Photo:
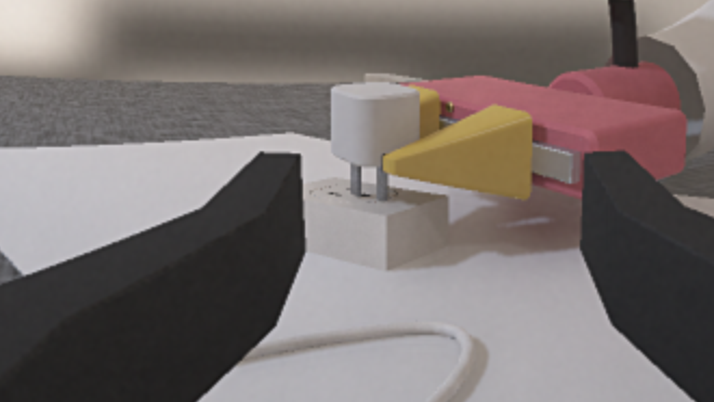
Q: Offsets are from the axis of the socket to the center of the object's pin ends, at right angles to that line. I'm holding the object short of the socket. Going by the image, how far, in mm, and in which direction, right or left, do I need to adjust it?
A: 9.2 mm, left
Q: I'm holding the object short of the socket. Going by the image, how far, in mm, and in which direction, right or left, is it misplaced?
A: 9.2 mm, right
